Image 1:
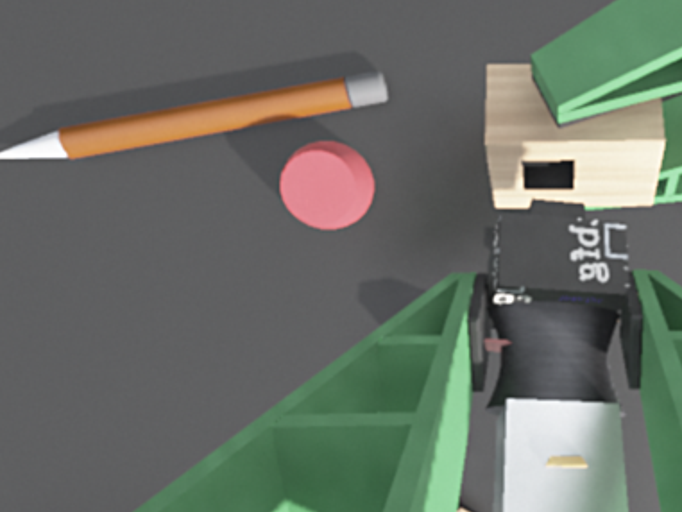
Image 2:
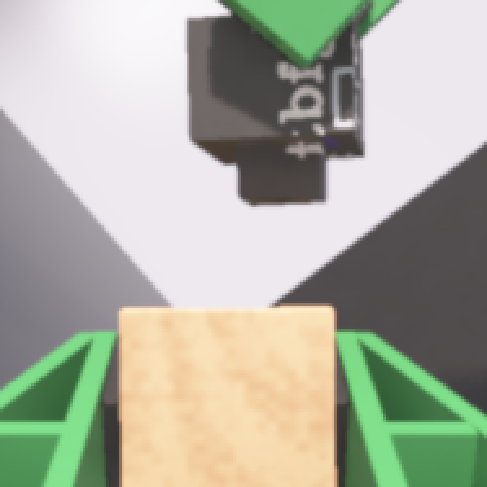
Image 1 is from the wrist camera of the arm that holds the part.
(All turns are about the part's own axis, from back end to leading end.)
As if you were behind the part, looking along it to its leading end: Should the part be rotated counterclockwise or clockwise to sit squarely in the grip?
counterclockwise
